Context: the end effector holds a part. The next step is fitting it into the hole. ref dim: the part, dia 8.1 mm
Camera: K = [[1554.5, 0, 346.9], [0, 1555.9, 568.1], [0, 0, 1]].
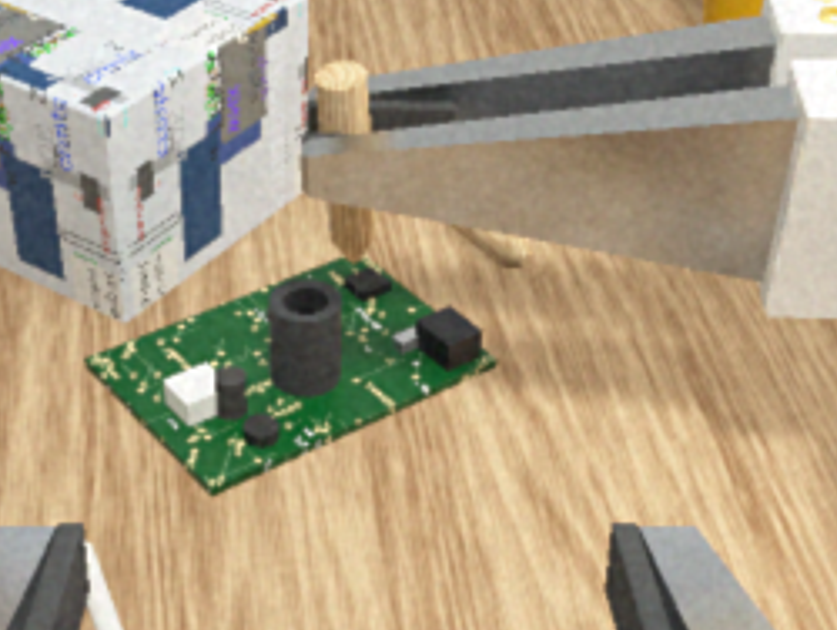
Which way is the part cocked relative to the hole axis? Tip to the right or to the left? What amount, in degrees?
Right, 5°

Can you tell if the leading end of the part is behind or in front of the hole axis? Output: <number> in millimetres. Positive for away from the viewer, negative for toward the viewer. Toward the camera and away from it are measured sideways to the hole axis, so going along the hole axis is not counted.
-1

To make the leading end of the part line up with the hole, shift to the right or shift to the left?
Left

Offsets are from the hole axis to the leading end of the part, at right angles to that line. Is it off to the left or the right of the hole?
right

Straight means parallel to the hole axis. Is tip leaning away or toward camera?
away

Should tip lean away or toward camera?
toward

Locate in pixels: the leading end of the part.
[354, 256]

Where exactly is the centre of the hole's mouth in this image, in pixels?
[305, 300]

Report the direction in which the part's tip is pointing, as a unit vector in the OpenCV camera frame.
[0.06, 0.65, 0.76]

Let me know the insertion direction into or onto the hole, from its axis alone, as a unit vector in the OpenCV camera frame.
[-0.02, 0.71, 0.71]

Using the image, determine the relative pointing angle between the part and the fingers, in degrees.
93°

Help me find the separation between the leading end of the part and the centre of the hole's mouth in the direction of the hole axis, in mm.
10 mm

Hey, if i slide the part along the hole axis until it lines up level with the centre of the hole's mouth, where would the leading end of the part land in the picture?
[353, 303]
